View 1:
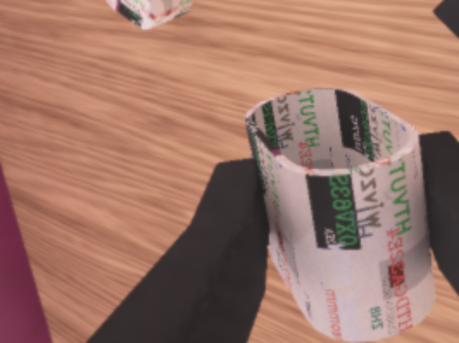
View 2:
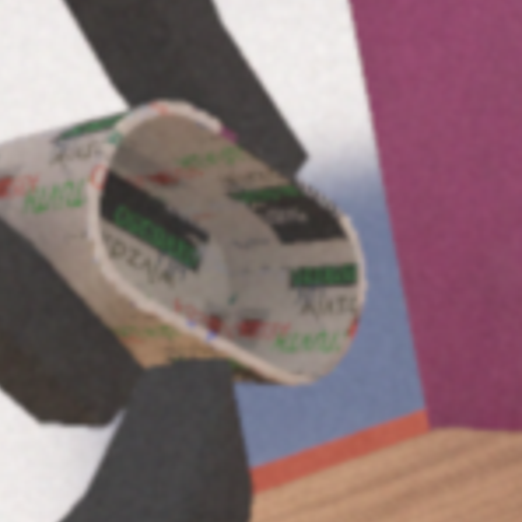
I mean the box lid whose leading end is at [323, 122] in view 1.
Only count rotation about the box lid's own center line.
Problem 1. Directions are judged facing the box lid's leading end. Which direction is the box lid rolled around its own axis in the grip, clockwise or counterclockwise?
Counterclockwise
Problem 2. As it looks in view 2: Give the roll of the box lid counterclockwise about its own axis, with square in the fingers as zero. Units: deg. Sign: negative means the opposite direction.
19
